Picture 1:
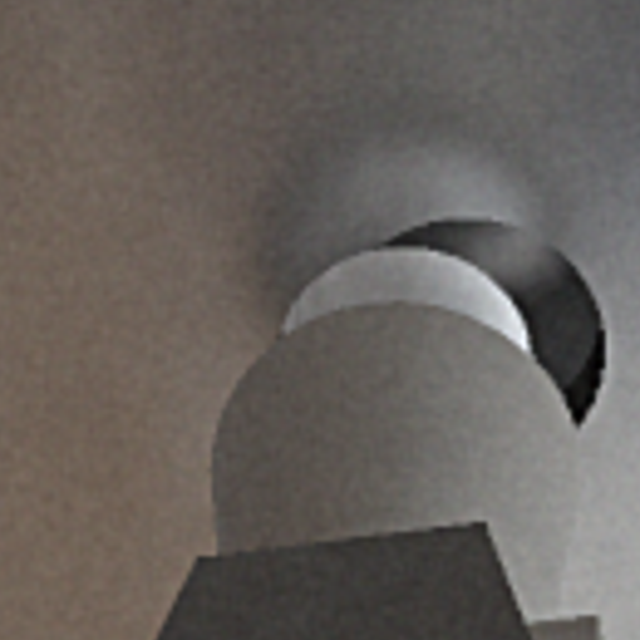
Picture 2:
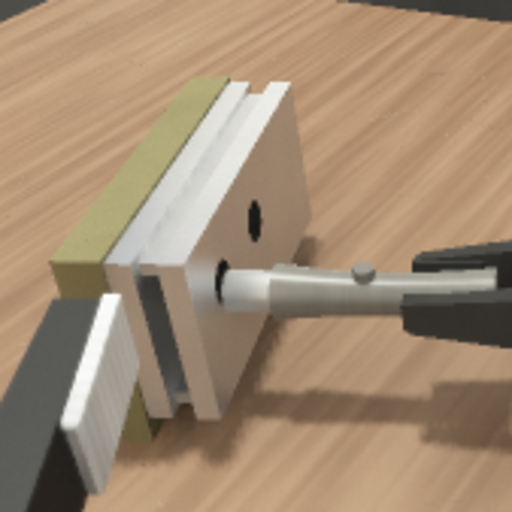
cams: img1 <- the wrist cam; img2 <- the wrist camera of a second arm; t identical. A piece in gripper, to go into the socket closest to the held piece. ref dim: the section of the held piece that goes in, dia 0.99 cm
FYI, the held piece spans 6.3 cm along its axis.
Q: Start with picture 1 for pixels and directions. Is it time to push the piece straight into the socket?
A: No. Shift the piece 2.4 mm right. Then slide it straight in.
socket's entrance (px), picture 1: (466, 351)
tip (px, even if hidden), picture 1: (404, 366)
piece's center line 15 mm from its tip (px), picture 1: (393, 510)
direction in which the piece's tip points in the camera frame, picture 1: [0.03, -0.37, 0.93]
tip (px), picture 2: (228, 290)
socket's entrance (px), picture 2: (223, 282)
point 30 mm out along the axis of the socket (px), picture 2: (349, 285)
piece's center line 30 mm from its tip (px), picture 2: (353, 293)
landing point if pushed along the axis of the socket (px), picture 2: (225, 290)
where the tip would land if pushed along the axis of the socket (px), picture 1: (404, 359)
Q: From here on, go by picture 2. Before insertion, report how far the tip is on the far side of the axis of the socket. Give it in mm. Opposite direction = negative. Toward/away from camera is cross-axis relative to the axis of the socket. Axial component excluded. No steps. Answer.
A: 1.4
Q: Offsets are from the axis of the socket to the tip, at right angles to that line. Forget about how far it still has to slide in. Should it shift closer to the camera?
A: Yes
